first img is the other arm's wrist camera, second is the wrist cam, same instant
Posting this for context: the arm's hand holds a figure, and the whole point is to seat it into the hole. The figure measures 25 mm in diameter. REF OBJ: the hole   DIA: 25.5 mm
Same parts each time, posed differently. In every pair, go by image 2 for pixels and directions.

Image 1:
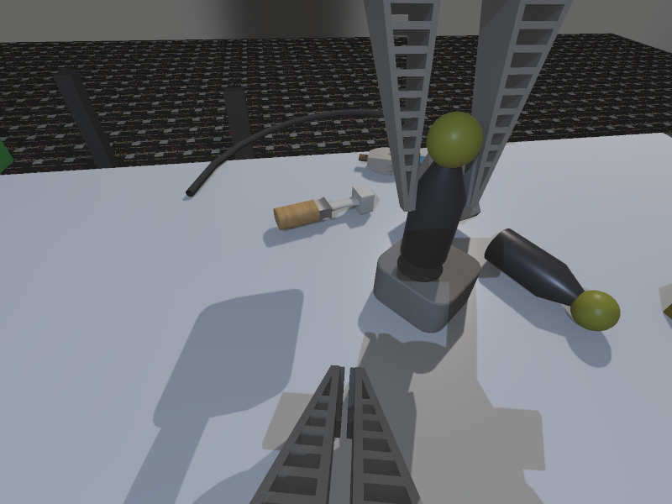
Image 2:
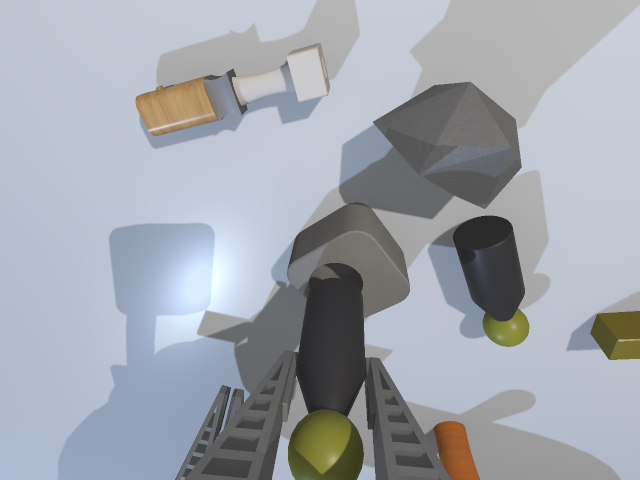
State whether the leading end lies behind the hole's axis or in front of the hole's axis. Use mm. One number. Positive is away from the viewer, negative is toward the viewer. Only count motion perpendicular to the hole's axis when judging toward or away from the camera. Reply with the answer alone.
0
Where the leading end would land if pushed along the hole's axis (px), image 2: [335, 284]

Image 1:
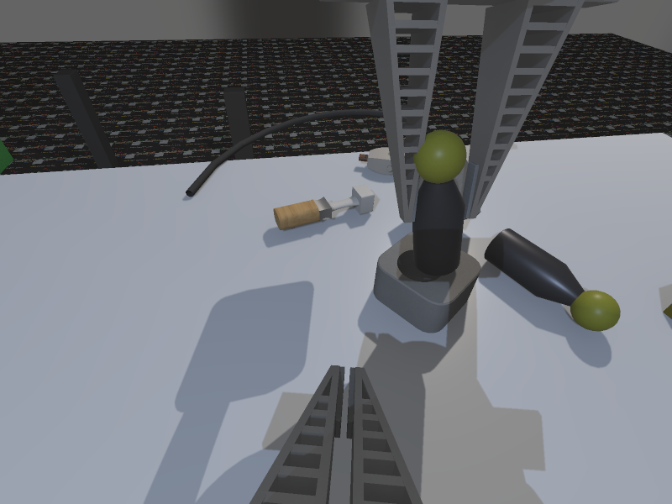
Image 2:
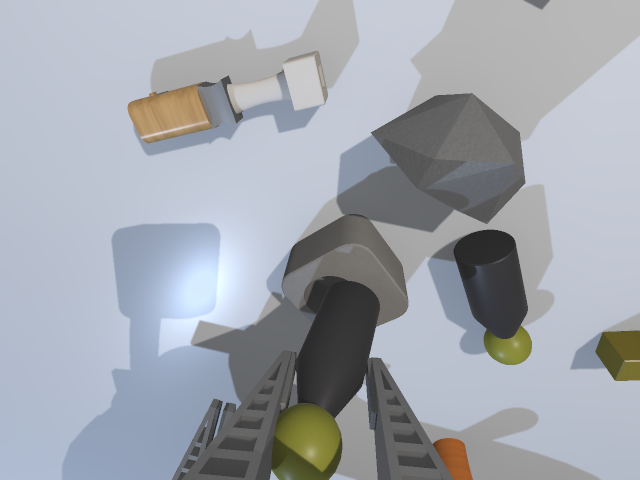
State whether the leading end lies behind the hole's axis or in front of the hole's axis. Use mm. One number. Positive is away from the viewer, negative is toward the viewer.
0
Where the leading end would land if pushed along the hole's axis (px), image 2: [352, 298]

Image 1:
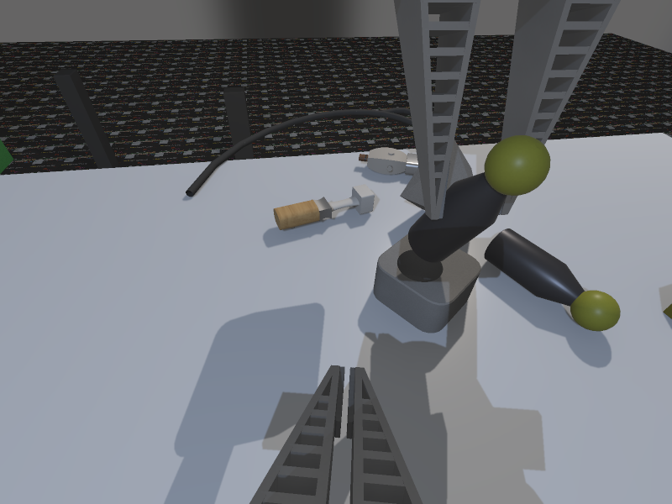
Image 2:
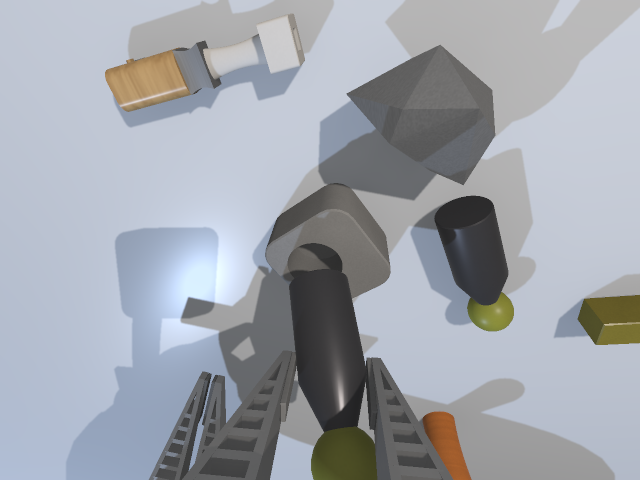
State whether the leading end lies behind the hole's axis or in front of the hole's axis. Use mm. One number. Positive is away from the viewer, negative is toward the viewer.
-3
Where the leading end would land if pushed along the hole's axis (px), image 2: [321, 261]

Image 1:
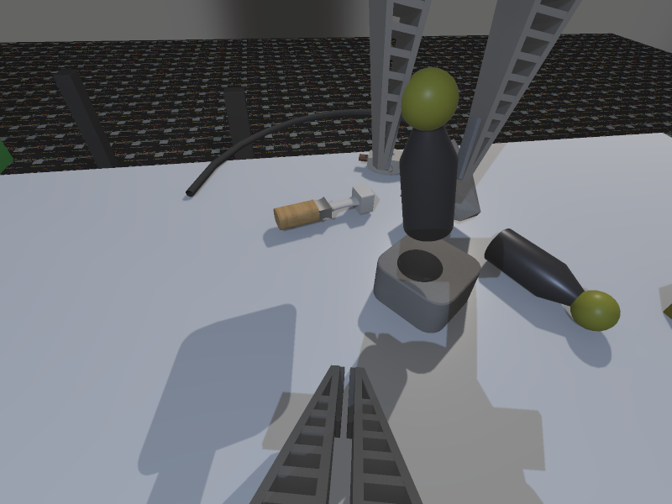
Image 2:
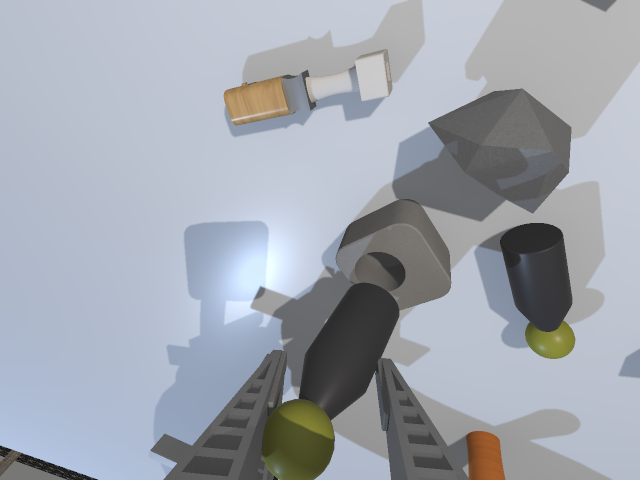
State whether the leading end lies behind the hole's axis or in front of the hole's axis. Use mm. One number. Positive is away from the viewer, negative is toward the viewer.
-2
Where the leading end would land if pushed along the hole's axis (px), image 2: [379, 268]

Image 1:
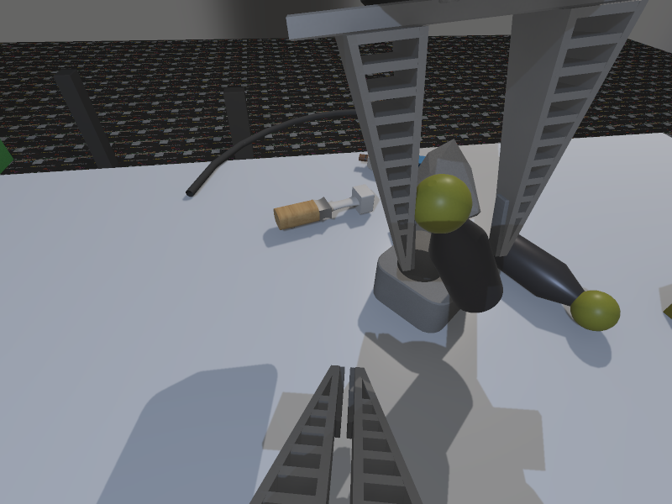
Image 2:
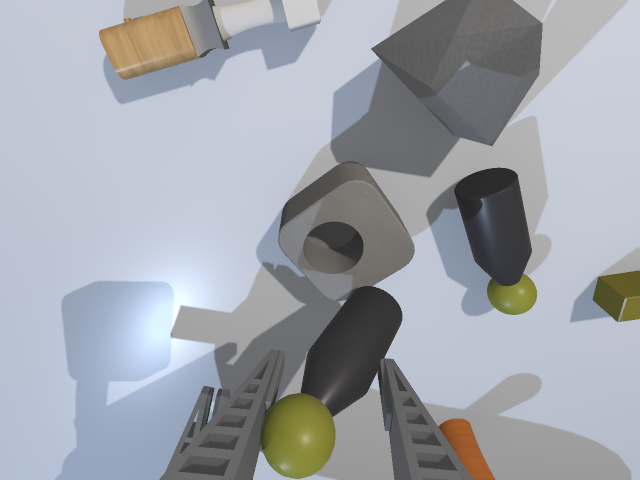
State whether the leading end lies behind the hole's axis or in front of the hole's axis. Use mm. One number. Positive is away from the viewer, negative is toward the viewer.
31
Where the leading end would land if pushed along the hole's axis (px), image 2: [372, 299]

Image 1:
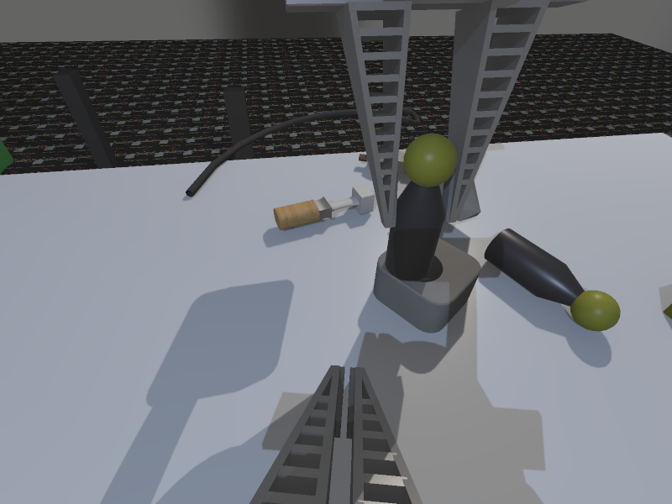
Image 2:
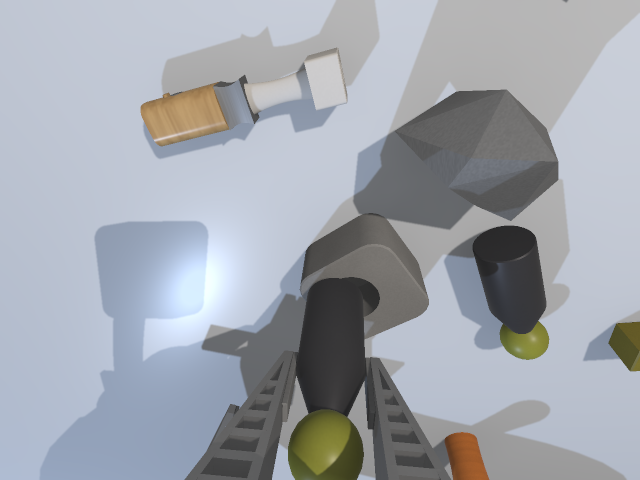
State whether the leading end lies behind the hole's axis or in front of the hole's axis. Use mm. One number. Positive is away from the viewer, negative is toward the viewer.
-1
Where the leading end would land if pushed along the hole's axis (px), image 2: [335, 297]
